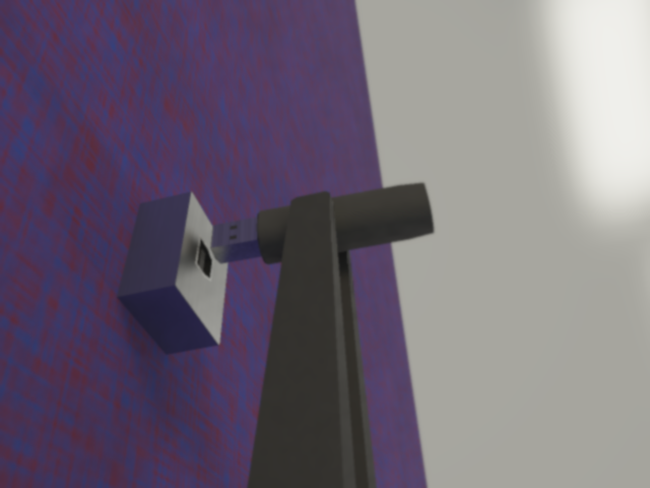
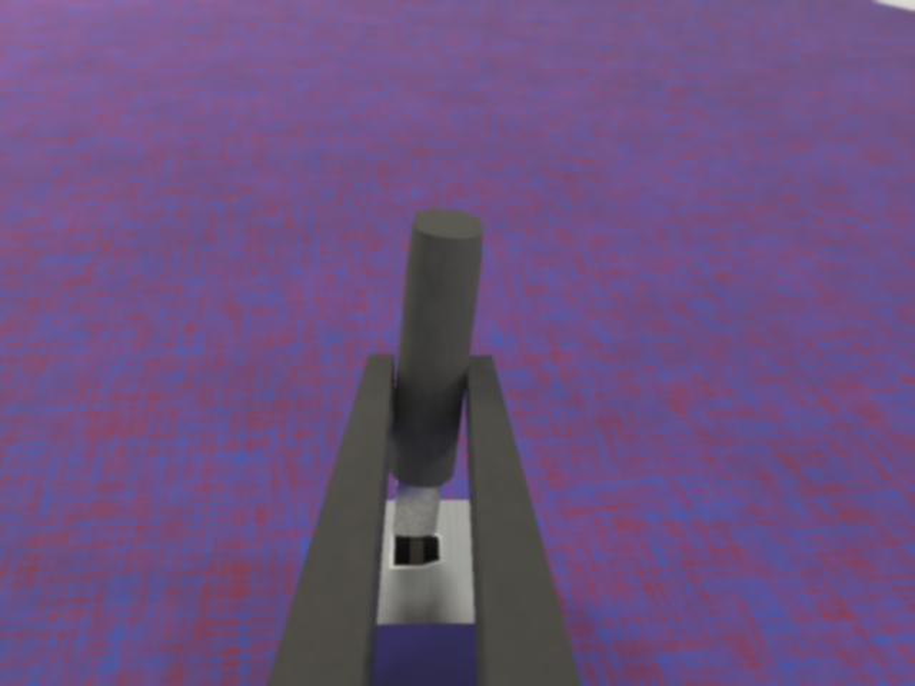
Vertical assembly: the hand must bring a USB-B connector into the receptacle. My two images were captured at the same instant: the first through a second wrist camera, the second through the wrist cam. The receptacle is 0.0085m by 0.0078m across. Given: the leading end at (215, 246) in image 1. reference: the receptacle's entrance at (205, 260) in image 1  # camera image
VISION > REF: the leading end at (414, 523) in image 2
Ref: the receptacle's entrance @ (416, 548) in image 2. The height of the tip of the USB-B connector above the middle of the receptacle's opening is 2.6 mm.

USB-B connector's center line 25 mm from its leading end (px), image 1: (313, 228)
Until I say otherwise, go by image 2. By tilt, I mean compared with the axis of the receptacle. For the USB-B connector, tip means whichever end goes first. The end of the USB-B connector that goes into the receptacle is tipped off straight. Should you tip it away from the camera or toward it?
away
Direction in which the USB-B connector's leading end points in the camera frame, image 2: [-0.11, 0.90, 0.41]
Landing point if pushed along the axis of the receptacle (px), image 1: (205, 248)
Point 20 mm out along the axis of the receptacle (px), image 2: (417, 450)
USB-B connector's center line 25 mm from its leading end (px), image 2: (428, 395)
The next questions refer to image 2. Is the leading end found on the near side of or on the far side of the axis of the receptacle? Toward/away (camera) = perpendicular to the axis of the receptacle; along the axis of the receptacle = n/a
Far side
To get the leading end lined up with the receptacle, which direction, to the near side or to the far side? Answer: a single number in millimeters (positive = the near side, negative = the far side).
3.5
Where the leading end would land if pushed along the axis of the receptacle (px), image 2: (414, 535)
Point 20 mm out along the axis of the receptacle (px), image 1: (281, 243)
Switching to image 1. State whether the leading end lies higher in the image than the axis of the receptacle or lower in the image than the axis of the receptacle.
Higher
